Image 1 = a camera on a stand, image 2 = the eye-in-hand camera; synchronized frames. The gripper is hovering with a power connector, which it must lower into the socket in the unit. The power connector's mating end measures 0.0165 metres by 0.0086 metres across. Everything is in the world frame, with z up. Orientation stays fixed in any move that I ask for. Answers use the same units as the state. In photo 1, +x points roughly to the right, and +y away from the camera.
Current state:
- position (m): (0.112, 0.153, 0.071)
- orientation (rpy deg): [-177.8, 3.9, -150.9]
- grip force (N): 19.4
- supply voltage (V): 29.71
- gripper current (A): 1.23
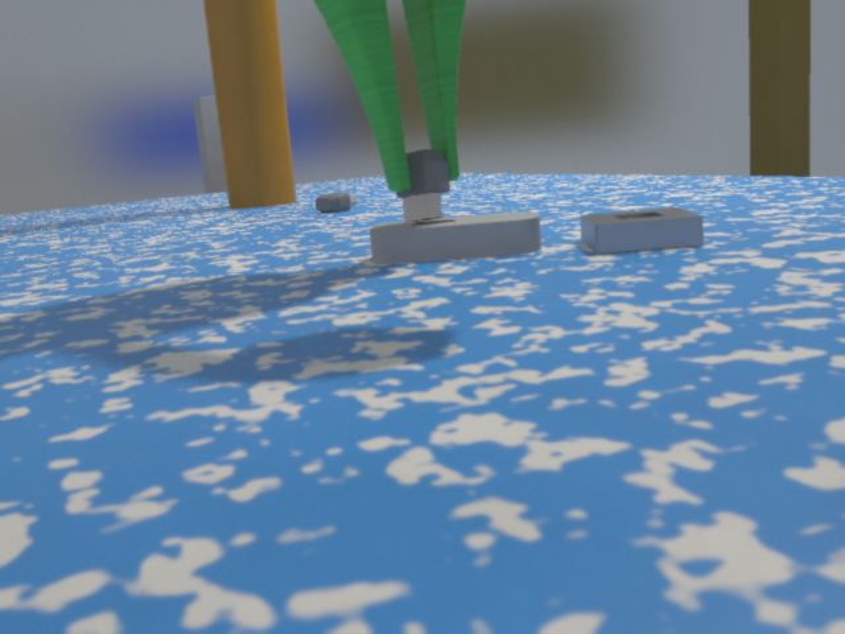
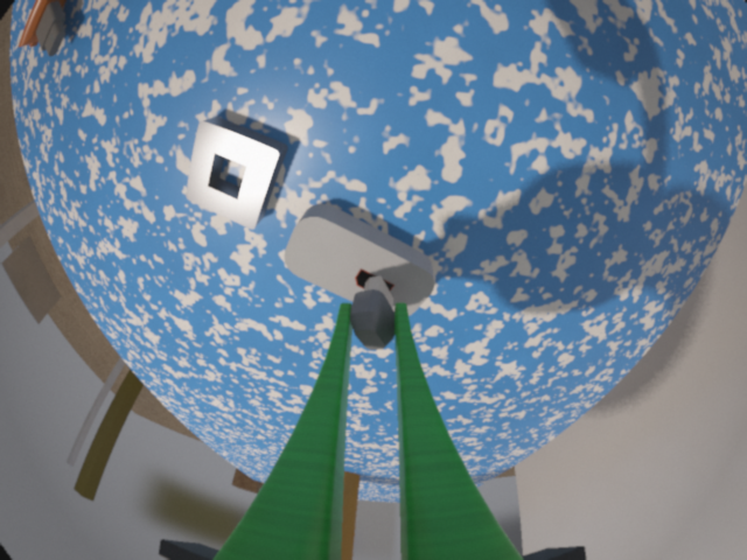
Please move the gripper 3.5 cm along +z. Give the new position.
(0.112, 0.153, 0.106)
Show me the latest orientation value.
[-177.8, 3.9, -150.9]
